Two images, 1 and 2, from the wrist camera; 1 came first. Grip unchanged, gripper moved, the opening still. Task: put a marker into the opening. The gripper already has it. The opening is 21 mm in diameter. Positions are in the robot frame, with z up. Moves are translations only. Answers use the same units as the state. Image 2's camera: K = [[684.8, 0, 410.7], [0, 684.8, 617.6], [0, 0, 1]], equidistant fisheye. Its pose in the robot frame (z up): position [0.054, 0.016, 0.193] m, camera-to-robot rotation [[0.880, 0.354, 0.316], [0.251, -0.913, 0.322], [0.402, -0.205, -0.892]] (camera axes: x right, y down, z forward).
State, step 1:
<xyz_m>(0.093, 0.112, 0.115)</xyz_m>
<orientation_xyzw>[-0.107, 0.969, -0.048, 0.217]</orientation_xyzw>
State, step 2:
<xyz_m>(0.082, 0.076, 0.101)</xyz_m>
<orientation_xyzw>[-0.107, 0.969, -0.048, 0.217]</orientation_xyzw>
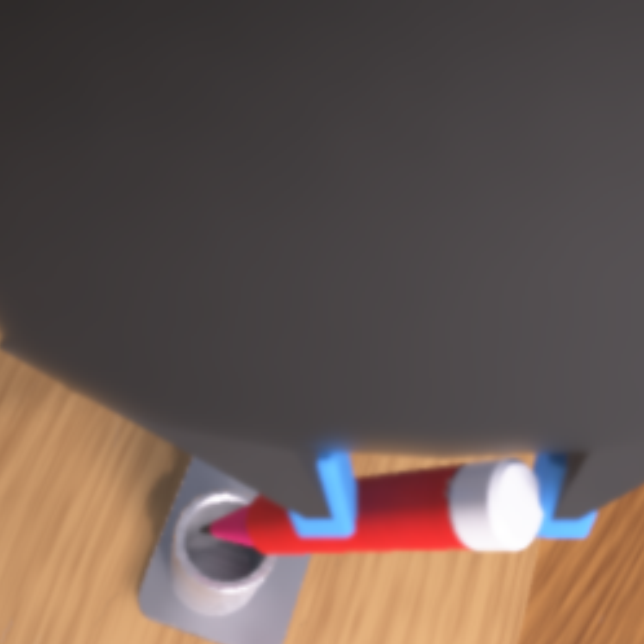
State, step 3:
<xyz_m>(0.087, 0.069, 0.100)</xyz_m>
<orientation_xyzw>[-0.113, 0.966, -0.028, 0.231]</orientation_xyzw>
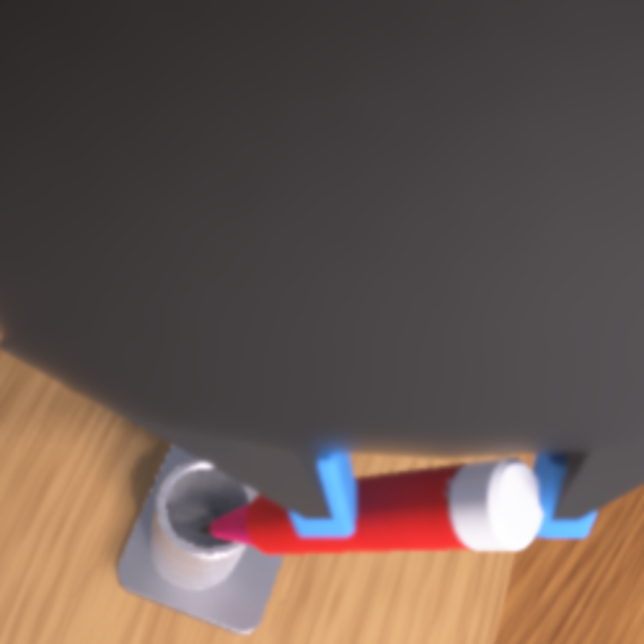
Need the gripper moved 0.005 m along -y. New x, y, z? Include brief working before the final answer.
Now at (0.087, 0.069, 0.100)
Move by (0.000, -0.005, 0.000)
x: 0.087 + 0.000 = 0.087
y: 0.069 - 0.005 = 0.064
z: 0.100 + 0.000 = 0.100
=> (0.087, 0.064, 0.100)

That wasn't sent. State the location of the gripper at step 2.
(0.082, 0.076, 0.101)

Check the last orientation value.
[-0.113, 0.966, -0.028, 0.231]
